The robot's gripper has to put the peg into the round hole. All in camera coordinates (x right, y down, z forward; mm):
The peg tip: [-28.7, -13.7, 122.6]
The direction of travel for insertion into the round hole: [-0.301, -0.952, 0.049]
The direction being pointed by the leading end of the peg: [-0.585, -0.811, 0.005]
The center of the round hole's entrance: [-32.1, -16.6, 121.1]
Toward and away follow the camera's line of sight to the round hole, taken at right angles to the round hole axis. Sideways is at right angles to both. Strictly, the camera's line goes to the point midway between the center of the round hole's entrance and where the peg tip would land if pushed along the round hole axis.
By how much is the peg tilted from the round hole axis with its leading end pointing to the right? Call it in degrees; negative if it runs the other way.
-18
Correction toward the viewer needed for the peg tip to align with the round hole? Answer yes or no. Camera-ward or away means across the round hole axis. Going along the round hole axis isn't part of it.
yes
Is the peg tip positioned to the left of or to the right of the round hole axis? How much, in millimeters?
2.7 mm right
